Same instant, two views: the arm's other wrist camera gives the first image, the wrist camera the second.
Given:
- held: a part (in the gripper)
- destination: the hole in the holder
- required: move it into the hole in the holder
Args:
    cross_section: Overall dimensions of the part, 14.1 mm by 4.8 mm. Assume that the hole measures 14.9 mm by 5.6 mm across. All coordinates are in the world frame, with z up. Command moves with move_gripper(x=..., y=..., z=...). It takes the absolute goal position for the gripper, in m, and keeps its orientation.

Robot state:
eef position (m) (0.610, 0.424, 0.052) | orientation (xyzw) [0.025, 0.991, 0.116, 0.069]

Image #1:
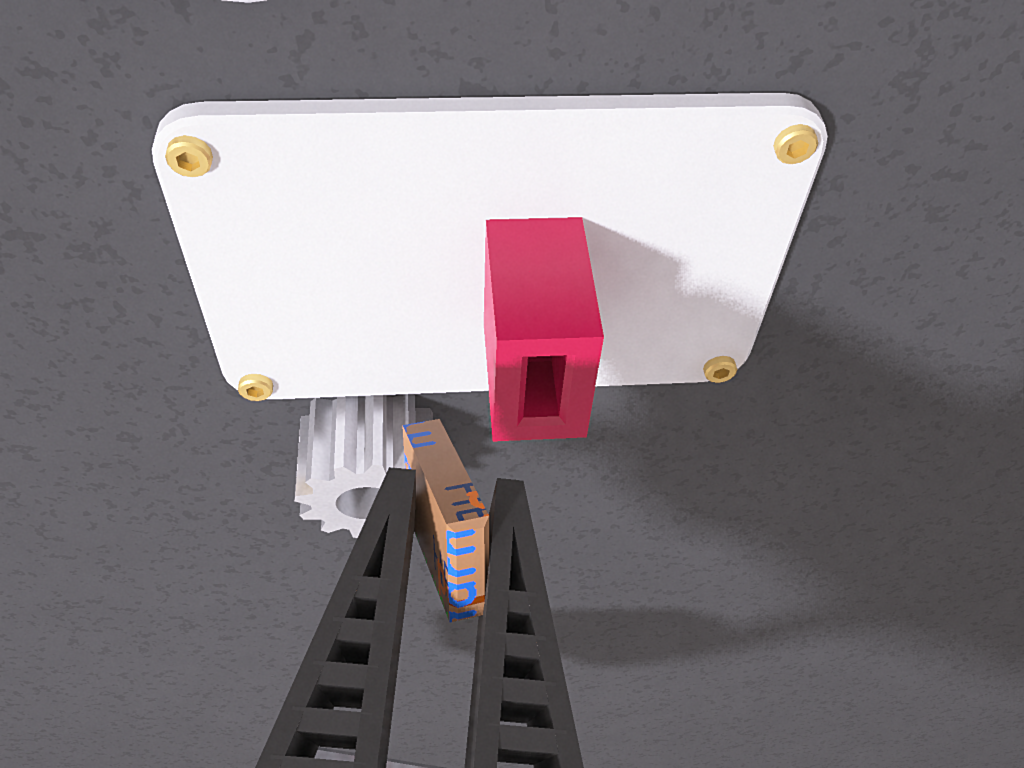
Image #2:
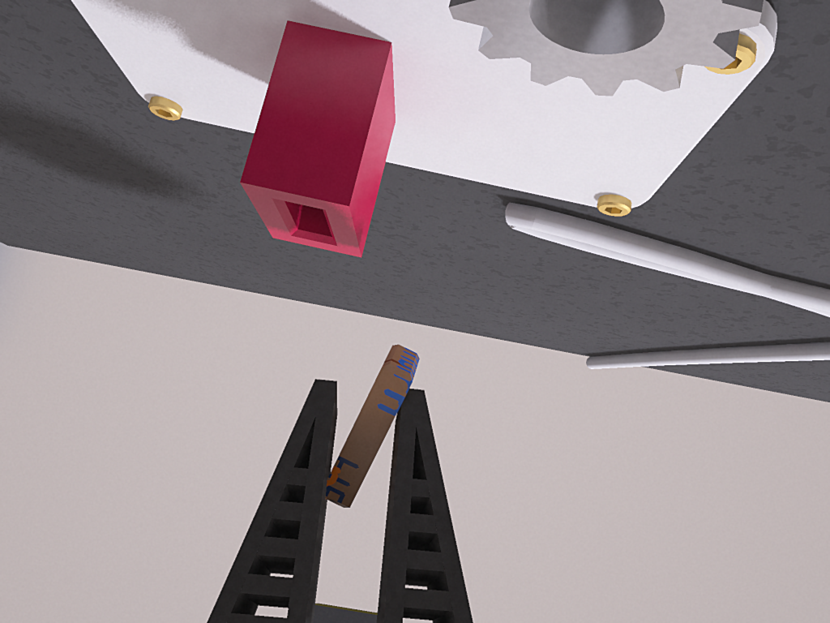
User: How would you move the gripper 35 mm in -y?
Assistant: move_gripper(x=0.610, y=0.389, z=0.052)

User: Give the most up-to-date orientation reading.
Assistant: [0.025, 0.991, 0.116, 0.069]
